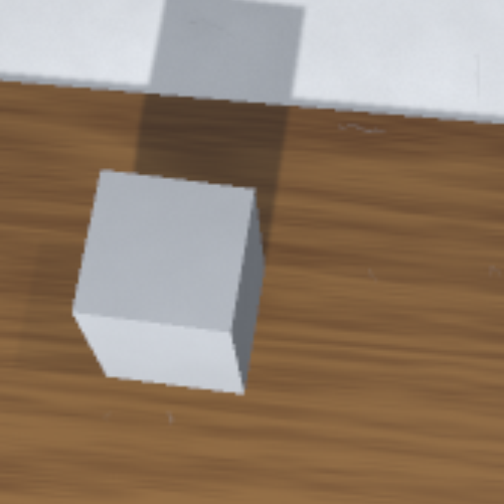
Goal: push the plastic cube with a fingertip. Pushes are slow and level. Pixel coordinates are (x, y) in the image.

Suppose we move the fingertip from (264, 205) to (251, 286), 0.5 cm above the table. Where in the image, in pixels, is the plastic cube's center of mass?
(176, 288)

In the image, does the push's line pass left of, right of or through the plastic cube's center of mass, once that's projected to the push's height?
Right of it

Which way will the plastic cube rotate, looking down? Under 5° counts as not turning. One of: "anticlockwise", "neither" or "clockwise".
clockwise
